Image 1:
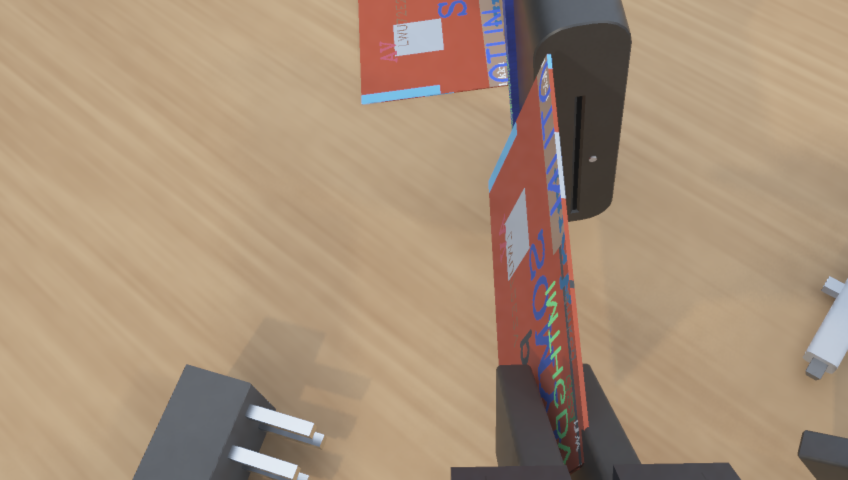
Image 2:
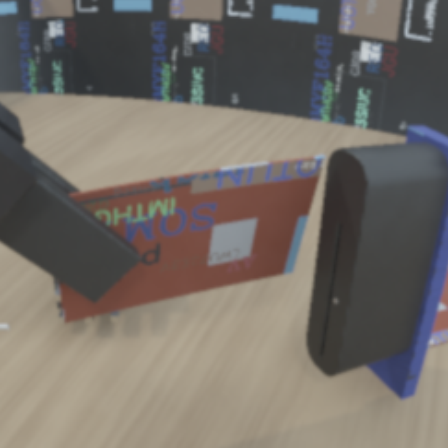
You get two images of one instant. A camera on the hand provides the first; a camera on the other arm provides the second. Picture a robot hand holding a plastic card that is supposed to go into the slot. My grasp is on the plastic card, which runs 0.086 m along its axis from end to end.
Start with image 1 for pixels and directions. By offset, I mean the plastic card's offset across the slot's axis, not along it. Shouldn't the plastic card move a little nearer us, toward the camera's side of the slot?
No
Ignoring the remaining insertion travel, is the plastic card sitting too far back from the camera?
No.
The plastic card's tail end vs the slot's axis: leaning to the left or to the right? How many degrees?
5 degrees left
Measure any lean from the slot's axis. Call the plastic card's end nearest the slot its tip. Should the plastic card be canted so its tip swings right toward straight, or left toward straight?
Left
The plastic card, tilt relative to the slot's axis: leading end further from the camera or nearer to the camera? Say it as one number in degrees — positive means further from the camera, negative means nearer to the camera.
-1
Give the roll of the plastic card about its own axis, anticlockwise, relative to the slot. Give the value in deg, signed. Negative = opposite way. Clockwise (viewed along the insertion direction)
-17
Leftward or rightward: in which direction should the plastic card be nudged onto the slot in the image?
Rightward
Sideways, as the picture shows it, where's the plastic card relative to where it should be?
Too far left
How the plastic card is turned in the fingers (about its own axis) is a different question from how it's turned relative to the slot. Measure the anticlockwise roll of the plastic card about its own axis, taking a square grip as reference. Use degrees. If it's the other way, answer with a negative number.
-10
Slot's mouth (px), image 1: (577,160)
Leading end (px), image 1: (515,124)
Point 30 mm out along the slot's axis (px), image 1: (599,261)
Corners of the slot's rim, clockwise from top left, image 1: (577,100), (582,99), (577,209), (572,210)
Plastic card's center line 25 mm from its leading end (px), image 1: (522,216)
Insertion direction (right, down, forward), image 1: [-0.10, -0.87, 0.48]
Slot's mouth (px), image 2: (329,295)
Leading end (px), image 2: (307,218)
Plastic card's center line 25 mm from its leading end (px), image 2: (240,229)
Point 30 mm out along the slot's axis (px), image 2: (254,314)
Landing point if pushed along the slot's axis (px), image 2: (311,218)
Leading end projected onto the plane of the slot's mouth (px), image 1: (514,119)
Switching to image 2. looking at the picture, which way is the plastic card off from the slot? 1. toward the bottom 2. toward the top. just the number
2
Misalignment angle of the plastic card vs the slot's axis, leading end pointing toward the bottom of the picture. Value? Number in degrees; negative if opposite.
+1
